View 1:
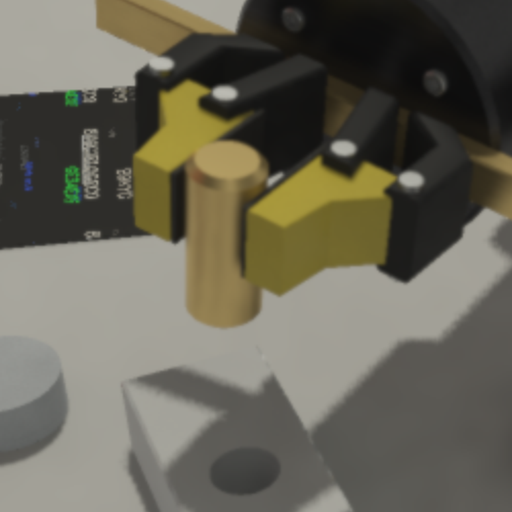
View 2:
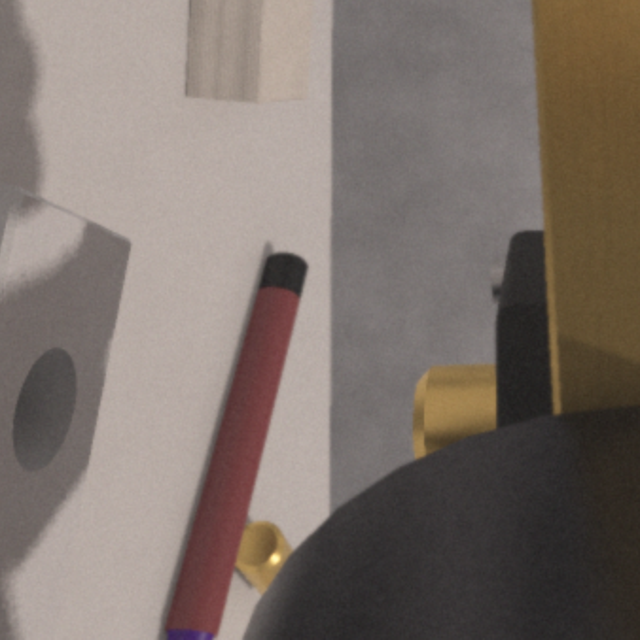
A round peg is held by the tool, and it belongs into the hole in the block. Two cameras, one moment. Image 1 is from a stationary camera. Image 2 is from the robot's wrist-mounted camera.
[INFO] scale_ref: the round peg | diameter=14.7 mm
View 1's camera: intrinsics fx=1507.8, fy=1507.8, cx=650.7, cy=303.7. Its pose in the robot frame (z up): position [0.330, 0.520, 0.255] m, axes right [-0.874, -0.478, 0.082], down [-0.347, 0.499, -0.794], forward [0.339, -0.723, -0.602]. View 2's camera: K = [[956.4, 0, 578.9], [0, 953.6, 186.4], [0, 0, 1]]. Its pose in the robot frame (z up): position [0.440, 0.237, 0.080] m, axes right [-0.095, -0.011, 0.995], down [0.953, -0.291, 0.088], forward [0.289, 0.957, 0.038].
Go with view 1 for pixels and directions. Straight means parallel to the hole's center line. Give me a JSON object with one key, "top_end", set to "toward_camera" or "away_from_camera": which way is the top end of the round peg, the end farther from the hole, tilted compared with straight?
{"top_end": "toward_camera"}
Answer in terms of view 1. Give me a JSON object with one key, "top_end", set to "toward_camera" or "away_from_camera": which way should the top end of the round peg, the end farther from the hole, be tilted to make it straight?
{"top_end": "away_from_camera"}
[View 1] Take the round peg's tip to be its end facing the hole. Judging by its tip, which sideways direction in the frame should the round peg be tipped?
Right
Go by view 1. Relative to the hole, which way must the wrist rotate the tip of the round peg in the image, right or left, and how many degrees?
Right, 5.5 degrees
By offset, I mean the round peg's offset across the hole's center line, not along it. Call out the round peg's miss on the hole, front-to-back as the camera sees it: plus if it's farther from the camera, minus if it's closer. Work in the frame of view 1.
-1.8 mm
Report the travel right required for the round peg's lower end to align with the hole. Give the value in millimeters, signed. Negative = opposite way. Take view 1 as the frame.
0.7
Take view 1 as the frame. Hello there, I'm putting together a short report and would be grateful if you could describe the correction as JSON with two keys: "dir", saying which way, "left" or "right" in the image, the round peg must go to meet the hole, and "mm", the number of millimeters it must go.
{"dir": "right", "mm": 0.7}
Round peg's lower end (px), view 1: x=223, y=308
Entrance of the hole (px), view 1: x=245, y=470
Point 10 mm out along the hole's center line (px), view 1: x=241, y=436
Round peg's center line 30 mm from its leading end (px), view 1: x=226, y=188
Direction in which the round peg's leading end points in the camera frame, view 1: [-0.20, 0.74, 0.64]
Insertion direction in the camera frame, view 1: [-0.08, 0.79, 0.60]
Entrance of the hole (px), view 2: x=46, y=408
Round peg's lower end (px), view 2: x=421, y=424
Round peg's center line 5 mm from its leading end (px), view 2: x=460, y=423
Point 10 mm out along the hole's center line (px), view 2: x=128, y=415
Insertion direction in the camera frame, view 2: [-1.00, -0.09, -0.04]
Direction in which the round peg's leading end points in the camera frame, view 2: [-1.00, 0.04, 0.00]
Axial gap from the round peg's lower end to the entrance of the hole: 46.0 mm
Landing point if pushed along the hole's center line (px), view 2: x=53, y=395
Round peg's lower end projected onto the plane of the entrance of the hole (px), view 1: x=242, y=476
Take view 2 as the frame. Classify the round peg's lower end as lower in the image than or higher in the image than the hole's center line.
Higher
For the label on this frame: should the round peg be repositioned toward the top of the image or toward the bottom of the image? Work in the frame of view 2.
Bottom
